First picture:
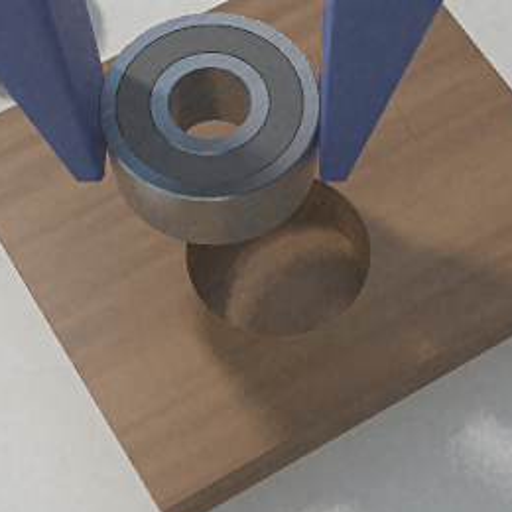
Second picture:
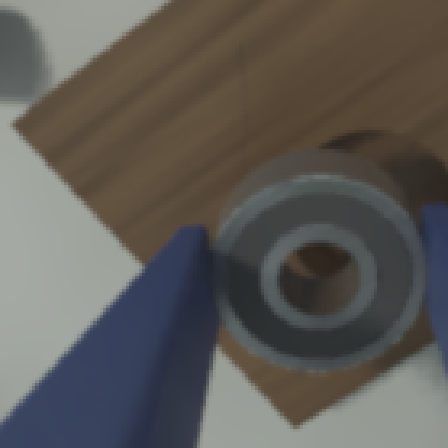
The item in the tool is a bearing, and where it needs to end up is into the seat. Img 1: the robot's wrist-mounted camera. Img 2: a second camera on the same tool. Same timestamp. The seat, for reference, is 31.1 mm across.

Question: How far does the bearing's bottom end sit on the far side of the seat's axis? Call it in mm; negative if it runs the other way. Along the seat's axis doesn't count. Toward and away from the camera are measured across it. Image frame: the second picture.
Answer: -5.0

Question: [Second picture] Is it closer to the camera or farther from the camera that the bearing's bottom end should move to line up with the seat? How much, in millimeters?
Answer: 5.0 mm farther

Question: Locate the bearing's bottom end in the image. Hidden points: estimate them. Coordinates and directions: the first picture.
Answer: (214, 153)

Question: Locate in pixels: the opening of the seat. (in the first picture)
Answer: (278, 251)

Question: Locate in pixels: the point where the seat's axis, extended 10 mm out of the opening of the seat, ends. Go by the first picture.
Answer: (278, 216)

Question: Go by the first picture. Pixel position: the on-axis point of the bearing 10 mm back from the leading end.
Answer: (210, 106)

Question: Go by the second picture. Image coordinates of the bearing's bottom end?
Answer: (318, 244)

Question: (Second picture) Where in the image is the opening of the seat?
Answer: (371, 214)

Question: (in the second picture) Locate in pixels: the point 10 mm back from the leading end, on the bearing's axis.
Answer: (319, 277)

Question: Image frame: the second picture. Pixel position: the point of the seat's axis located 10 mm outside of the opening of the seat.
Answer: (376, 239)

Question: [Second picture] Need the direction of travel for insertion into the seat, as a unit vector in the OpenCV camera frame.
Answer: [-0.06, -0.36, 0.93]

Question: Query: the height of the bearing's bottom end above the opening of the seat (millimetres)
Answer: 19.0

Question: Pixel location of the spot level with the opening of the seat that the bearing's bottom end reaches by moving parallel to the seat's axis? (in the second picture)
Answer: (315, 194)

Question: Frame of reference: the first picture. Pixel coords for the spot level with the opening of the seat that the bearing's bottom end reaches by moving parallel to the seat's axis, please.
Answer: (222, 227)

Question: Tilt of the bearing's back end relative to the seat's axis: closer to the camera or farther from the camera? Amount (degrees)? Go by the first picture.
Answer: 0 deg
